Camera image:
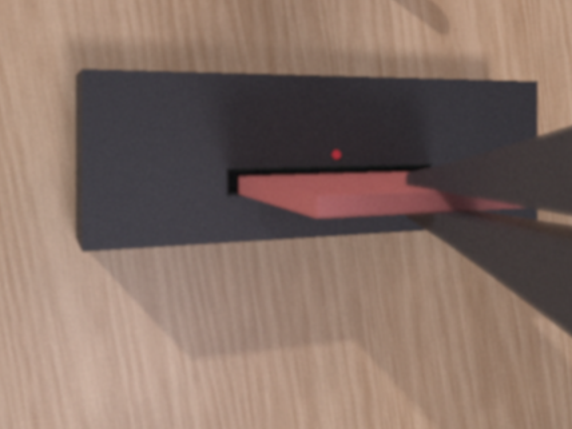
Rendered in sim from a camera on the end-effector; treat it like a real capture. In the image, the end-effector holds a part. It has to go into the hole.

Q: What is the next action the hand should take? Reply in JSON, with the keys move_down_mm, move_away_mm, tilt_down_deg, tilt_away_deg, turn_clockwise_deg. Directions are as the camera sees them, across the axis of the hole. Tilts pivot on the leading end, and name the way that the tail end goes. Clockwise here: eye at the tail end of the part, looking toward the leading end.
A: {"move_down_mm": -0.2, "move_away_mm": -0.4, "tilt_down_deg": 0, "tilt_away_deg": 0, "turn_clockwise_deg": 0}
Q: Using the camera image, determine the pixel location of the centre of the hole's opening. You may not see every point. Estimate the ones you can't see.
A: (336, 179)
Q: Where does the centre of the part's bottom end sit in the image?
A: (344, 181)
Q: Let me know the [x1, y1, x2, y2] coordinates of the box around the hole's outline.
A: [228, 165, 432, 194]
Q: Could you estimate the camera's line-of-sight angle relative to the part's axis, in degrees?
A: 23°
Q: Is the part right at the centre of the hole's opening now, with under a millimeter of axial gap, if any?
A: no
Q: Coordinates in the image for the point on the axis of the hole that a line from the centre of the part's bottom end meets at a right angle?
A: (343, 180)
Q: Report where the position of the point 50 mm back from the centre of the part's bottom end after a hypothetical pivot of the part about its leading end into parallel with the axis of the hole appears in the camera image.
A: (453, 201)
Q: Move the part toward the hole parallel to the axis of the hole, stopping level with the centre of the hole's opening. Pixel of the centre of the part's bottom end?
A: (337, 180)
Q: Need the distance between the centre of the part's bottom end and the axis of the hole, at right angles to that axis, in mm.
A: 0.5 mm
